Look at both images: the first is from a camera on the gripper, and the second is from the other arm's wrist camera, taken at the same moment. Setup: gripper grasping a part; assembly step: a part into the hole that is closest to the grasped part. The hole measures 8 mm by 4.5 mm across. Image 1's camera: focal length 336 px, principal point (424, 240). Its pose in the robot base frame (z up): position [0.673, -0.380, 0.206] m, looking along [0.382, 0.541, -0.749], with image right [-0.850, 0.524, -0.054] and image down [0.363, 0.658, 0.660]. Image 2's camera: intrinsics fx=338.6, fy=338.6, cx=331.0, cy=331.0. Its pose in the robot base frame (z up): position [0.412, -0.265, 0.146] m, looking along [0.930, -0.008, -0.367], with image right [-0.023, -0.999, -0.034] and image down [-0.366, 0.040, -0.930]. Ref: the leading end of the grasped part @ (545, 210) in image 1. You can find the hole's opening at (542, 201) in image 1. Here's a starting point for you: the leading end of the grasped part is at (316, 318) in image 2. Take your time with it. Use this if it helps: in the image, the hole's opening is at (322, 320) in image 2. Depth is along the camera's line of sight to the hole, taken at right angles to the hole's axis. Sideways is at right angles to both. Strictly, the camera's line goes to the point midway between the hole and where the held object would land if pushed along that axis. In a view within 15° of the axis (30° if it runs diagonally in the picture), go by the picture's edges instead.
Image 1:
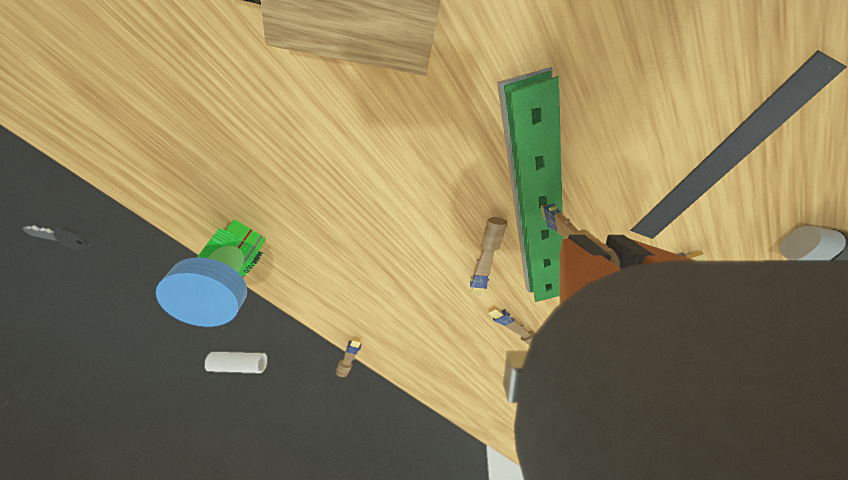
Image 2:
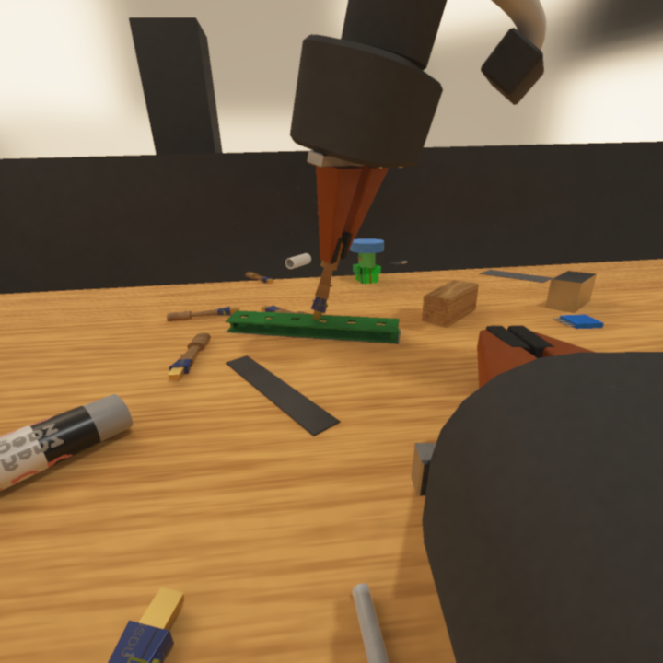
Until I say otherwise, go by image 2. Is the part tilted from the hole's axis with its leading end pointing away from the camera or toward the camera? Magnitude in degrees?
6 deg away
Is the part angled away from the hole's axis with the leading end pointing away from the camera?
Yes
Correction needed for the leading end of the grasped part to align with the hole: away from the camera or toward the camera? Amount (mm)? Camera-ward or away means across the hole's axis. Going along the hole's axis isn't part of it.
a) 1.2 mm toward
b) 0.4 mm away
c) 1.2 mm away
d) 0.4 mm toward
a
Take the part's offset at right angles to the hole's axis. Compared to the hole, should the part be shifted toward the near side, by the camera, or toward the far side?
Toward the near side, 1.2 mm.
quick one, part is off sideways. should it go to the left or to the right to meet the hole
to the right
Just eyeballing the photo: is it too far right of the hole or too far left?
It's too far left.
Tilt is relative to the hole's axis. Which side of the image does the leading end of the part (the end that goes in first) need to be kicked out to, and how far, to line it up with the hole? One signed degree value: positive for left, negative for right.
-17°
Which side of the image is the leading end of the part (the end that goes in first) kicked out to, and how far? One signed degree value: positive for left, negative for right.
17°
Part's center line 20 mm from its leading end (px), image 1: (558, 222)
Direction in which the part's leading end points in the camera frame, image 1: [-0.01, -0.37, 0.93]
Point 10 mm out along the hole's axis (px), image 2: (321, 309)
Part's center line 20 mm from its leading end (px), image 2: (321, 298)
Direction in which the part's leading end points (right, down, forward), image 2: [-0.23, 0.80, 0.55]
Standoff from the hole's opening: 1.2 mm
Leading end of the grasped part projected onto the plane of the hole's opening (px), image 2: (316, 320)
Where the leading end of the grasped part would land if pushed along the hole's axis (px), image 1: (544, 209)
